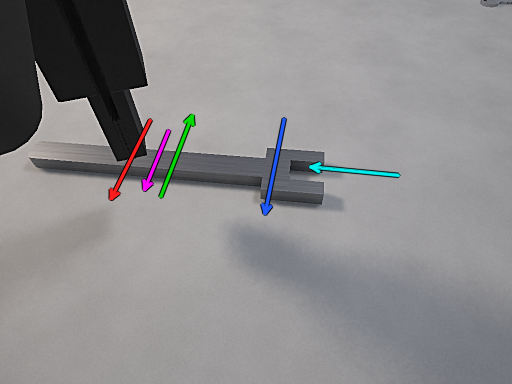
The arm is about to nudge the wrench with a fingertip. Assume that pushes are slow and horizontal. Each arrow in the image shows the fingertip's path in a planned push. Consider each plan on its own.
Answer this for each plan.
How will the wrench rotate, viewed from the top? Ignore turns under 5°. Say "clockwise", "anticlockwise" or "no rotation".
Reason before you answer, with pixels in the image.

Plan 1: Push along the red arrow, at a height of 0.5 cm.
Center of mass: (186, 166)
Path: (150, 120) to (111, 198)
Looking along the push, its line passes 4.1 cm right of the center of mass.
Pushing on the right turns it counterclockwise.
Answer: anticlockwise

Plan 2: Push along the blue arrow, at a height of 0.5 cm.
Center of mass: (186, 166)
Path: (284, 119) to (265, 213)
Looking along the push, its line passes 6.0 cm left of the center of mass.
Pushing on the left turns it clockwise.
Answer: clockwise

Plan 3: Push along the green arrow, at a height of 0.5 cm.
Center of mass: (186, 166)
Path: (160, 196) to (192, 115)
Looking along the push, its line passes 1.0 cm left of the center of mass.
Pushing on the left turns it clockwise.
Answer: clockwise
